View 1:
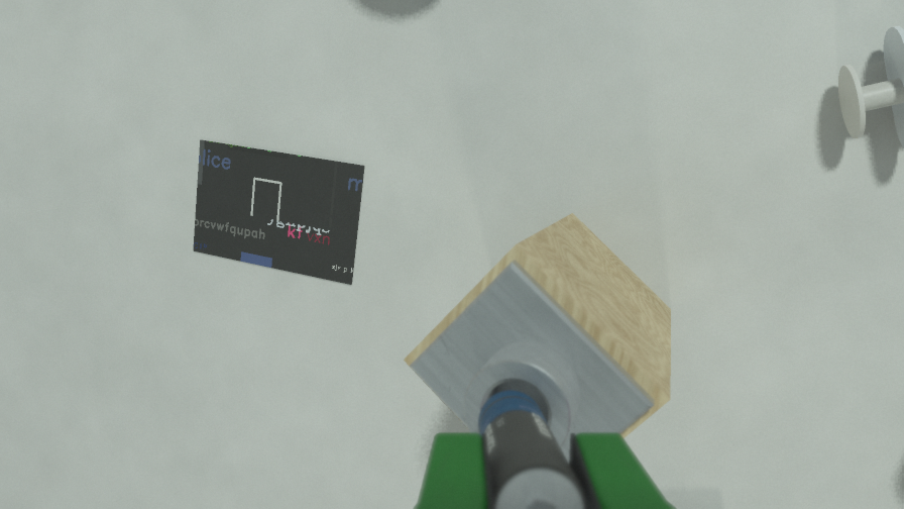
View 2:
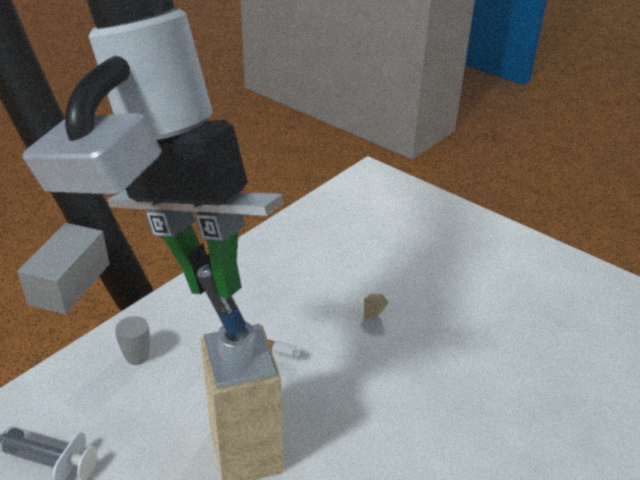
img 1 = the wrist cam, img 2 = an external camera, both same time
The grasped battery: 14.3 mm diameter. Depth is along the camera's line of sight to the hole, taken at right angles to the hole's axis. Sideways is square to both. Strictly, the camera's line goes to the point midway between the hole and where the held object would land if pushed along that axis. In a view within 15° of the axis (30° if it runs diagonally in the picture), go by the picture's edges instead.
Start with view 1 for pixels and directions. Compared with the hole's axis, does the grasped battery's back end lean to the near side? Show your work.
Tip at (510, 422)
30 mm back along its center line: (525, 467)
If it were straight, that would be at (472, 483)
The difference has a component of 38.3 px to the near side
At about 5.02 px/mm, that's 38.3 / 5.02 = 7.6 mm
Its back end leans asin(7.6 / 30) = 15° that way, so its tip points to the far side
=> yes

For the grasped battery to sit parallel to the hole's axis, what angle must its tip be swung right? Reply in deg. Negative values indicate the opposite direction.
+12
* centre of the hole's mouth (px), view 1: (515, 413)
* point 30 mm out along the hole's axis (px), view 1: (480, 471)
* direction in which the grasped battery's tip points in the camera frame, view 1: [0.00, -0.02, 1.00]
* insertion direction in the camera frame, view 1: [0.31, -0.14, 0.94]
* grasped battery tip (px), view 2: (236, 327)
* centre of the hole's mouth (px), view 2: (236, 332)
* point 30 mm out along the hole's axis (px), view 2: (234, 299)
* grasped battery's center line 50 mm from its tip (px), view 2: (206, 270)
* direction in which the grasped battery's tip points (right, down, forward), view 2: [0.31, 0.78, 0.55]
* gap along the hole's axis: 5.2 mm
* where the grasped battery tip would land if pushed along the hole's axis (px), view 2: (236, 332)
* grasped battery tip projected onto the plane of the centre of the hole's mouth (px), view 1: (515, 413)
